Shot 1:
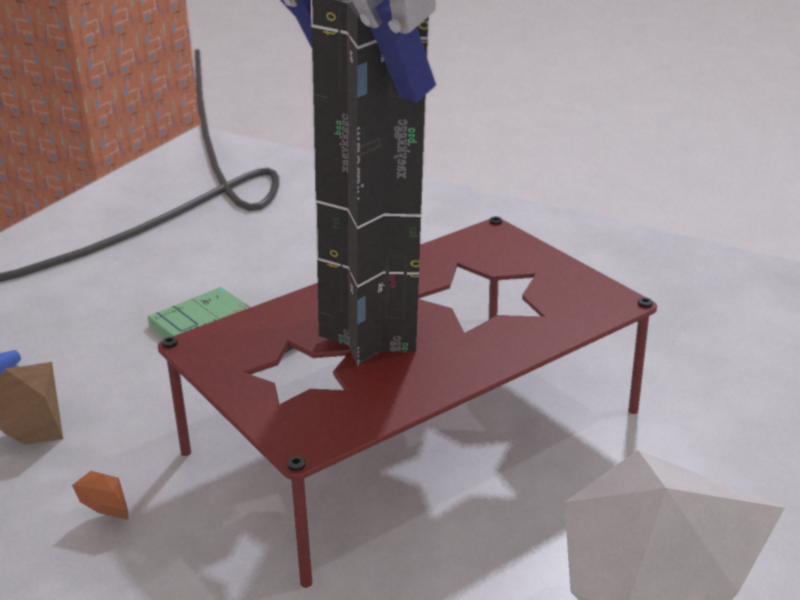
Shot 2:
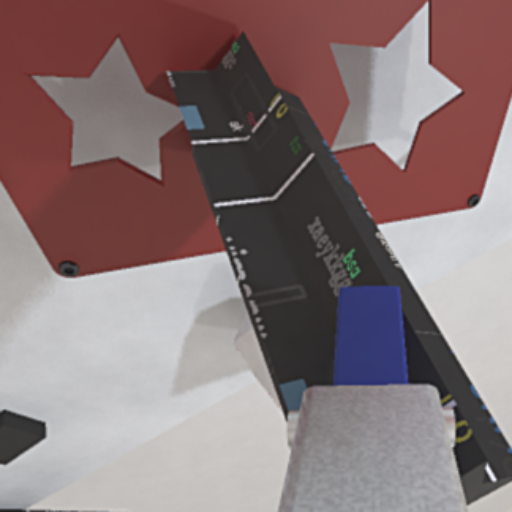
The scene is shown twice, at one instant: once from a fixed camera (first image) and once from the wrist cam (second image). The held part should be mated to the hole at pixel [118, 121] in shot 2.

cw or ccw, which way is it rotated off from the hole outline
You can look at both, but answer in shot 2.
ccw
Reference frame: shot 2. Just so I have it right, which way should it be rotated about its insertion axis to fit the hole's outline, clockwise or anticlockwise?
Clockwise
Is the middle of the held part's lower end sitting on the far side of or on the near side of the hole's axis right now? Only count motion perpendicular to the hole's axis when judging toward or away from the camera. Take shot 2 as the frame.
far side
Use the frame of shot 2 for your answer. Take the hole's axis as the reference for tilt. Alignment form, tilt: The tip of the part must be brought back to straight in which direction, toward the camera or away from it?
The tip must be brought back 3.9° away from the camera.
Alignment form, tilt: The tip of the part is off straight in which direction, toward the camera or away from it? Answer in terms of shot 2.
The tip is off straight by 3.9° toward the camera.
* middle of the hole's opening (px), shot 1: (301,370)
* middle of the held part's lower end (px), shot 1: (371,334)
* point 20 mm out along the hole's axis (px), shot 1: (298,330)
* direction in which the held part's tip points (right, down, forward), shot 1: [-0.02, 0.83, 0.56]
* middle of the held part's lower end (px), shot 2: (235,106)
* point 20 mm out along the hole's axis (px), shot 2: (125,152)
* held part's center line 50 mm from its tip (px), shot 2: (276,195)
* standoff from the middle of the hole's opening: 1.6 mm
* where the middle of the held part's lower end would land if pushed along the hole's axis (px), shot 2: (234,104)
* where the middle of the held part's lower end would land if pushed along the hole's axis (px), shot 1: (371,337)
